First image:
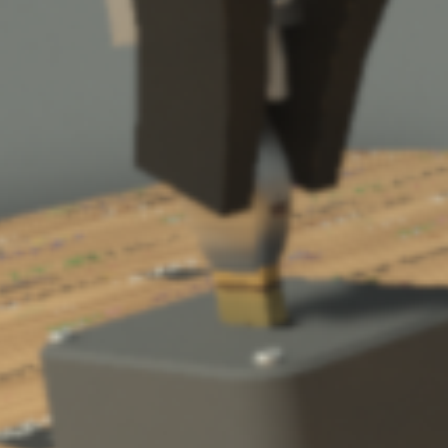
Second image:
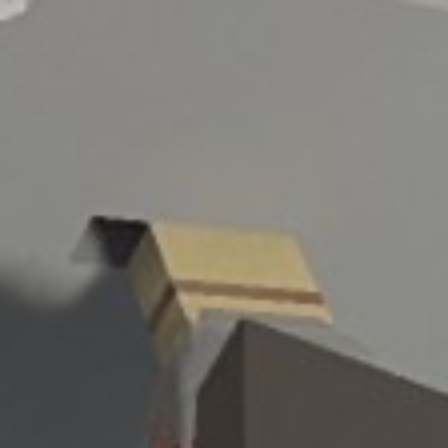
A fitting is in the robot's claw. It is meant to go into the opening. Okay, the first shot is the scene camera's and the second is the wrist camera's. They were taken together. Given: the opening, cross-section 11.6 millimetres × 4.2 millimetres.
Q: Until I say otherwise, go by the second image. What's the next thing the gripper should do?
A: Shift the fitting 3 mm left and 2 mm closer to the camera. Then slide it straight in.
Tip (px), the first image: [253, 322]
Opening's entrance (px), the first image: [272, 323]
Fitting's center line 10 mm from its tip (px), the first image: [244, 259]
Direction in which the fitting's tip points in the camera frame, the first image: [0.13, 0.97, 0.22]
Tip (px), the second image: [209, 248]
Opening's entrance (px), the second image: [157, 247]
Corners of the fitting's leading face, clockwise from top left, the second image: [151, 220], [287, 236], [264, 275], [128, 262]
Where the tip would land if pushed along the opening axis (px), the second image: [209, 247]
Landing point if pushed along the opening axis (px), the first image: [254, 322]
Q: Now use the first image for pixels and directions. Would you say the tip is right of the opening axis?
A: No
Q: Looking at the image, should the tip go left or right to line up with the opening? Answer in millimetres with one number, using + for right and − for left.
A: 3
